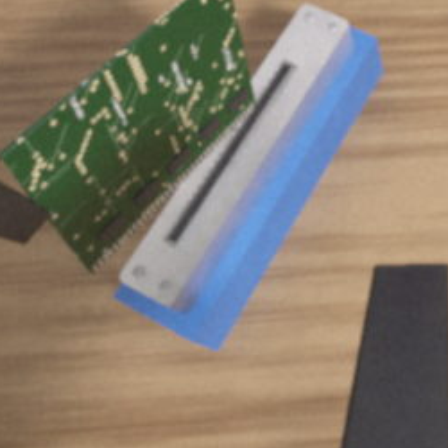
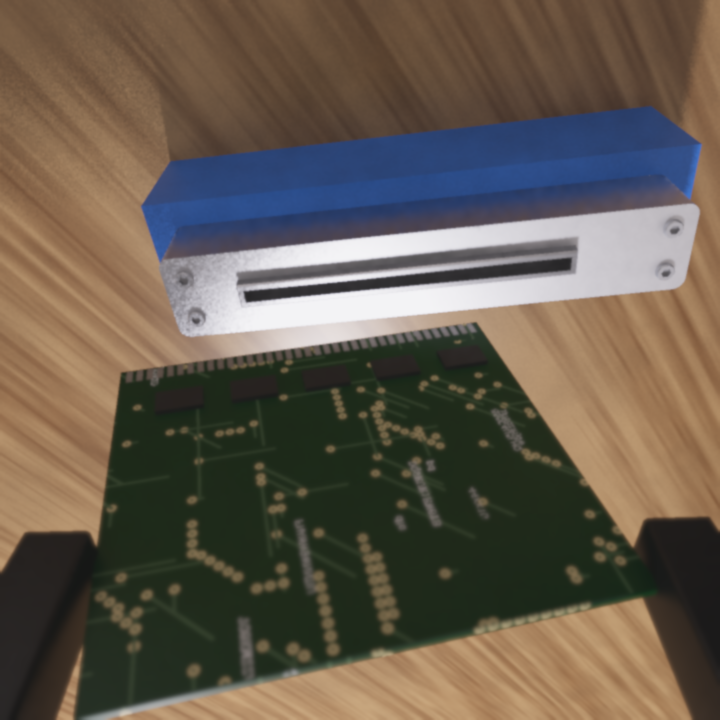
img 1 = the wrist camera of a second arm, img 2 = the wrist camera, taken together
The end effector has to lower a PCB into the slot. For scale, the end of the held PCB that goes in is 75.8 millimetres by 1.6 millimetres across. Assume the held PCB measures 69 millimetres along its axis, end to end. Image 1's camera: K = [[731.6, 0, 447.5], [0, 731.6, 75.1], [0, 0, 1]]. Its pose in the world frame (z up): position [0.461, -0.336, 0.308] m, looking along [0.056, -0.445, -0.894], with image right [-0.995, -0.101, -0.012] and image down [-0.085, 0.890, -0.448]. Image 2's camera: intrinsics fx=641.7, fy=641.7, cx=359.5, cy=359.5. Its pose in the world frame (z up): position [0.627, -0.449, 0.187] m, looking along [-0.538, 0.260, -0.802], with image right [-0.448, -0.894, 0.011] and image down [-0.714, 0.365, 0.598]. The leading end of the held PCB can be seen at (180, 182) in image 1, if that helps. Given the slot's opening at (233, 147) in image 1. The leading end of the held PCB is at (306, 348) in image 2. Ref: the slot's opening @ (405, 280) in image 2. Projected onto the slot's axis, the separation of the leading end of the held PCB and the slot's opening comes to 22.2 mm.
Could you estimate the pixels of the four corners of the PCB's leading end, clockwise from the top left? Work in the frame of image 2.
(129, 370), (469, 322), (468, 328), (131, 376)
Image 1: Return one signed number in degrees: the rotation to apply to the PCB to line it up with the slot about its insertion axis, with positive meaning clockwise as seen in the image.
-5.1
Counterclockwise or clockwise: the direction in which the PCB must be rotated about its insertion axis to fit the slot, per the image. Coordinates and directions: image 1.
counterclockwise
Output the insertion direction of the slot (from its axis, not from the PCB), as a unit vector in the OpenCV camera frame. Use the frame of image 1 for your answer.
[0.01, 0.45, 0.89]
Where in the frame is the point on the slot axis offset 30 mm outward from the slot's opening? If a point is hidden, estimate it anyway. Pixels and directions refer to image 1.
(208, 115)
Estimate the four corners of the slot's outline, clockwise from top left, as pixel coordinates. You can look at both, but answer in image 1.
(284, 62), (291, 65), (175, 242), (167, 238)
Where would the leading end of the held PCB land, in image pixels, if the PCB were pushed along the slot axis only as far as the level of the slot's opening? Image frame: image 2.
(311, 294)
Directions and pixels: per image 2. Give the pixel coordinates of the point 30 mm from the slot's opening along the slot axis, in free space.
(415, 355)
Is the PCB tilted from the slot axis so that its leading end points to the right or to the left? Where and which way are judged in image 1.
Left
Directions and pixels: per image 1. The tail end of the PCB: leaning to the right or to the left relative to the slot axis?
Right
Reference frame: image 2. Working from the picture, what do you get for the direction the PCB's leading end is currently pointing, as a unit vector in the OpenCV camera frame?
[-0.22, -0.57, 0.80]
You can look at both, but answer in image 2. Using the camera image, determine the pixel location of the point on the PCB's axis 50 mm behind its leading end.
(356, 532)
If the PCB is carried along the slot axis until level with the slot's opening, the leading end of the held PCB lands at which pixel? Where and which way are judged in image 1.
(201, 201)
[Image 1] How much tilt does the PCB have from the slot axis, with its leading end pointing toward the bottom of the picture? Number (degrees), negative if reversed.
10.6
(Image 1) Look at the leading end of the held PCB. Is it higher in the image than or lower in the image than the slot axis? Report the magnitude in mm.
Lower, 20.8 mm
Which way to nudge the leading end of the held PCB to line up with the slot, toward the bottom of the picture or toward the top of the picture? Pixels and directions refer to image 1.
Up
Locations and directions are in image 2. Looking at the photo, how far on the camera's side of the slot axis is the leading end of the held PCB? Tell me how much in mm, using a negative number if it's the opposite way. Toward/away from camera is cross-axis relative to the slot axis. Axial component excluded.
-3.4
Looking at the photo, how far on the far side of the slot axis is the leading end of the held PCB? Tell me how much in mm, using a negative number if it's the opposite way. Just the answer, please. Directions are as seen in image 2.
3.4
